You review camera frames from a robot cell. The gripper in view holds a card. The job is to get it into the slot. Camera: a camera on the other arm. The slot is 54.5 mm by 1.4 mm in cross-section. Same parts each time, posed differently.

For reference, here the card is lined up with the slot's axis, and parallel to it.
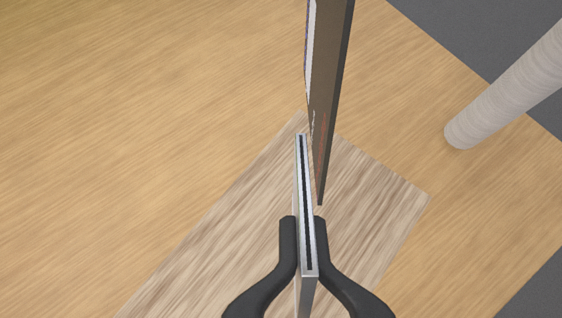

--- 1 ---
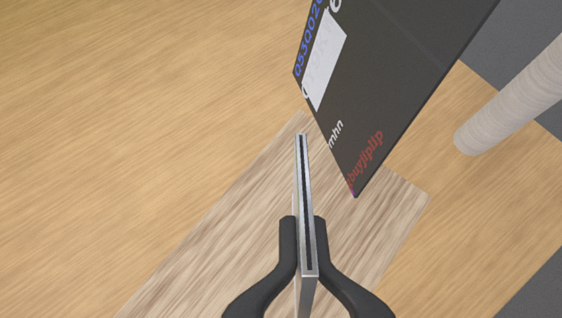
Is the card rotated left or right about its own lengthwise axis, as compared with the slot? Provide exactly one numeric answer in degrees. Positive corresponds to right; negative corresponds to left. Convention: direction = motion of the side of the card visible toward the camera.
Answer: 16.2
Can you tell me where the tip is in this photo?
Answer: (318, 124)
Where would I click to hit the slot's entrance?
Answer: (304, 189)
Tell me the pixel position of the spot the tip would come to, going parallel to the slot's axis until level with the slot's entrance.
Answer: (313, 167)

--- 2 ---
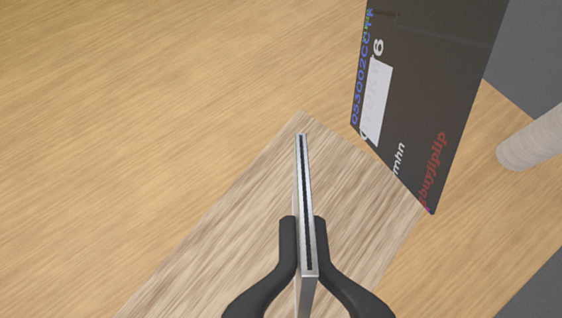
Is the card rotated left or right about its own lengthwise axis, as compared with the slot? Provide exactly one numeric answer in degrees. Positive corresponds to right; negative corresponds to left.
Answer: 8.5
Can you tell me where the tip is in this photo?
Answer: (381, 158)
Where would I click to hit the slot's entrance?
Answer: (304, 189)
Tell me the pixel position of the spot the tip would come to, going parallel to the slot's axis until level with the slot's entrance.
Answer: (373, 181)

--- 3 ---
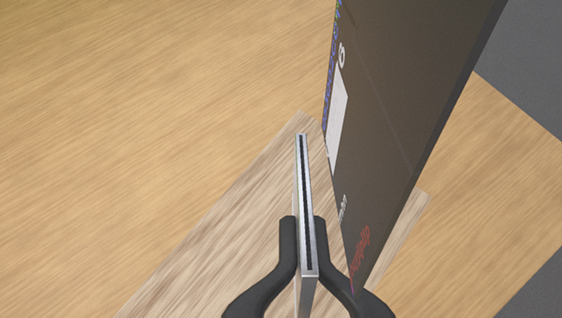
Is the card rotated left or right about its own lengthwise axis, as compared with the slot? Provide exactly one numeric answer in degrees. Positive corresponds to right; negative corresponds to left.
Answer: 1.4
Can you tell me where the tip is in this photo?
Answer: (335, 191)
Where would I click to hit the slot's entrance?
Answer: (304, 189)
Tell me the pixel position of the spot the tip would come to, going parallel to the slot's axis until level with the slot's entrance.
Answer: (328, 222)

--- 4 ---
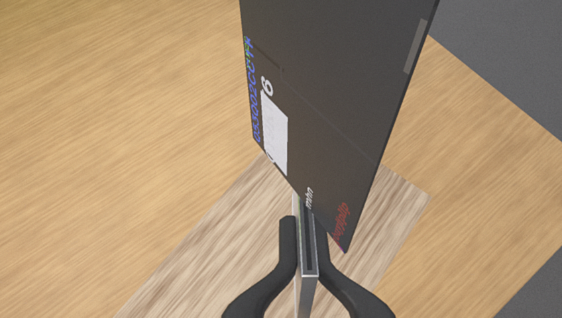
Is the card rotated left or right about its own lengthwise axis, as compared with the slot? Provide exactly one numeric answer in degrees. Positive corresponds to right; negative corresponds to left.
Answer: 31.4
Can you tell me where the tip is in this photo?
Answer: (292, 186)
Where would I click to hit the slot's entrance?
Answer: (304, 189)
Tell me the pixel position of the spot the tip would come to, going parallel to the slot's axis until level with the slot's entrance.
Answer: (292, 188)

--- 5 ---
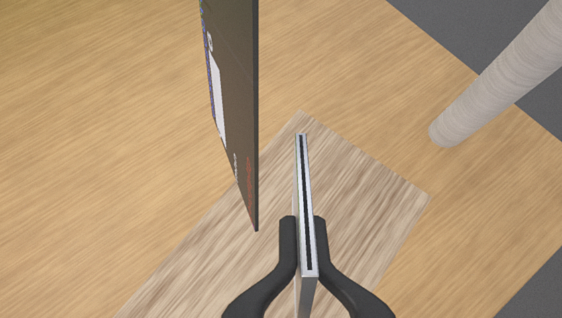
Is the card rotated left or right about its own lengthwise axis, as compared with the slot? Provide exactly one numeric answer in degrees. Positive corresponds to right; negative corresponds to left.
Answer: 20.5
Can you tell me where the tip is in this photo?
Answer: (230, 161)
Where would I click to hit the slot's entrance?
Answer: (304, 189)
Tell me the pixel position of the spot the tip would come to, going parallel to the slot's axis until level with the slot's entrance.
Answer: (235, 188)

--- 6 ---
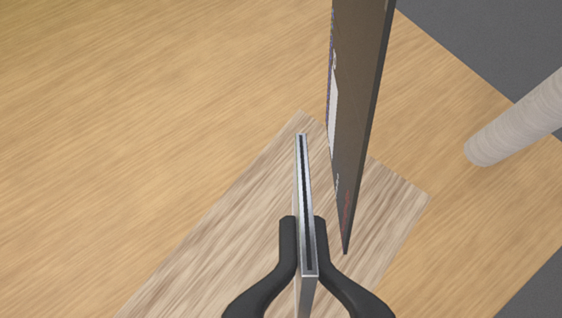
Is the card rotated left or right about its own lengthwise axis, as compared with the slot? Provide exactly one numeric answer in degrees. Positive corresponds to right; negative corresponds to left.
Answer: -1.4
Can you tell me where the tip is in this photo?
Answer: (333, 173)
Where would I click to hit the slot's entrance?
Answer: (304, 189)
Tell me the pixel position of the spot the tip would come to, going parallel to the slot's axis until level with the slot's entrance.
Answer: (330, 190)

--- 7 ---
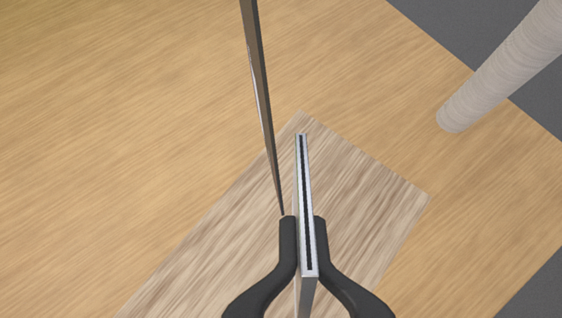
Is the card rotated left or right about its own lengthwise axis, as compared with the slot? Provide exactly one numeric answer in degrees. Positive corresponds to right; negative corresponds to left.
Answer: 10.8
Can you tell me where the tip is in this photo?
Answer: (268, 153)
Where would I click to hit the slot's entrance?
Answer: (304, 189)
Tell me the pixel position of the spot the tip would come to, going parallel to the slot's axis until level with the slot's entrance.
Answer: (269, 161)
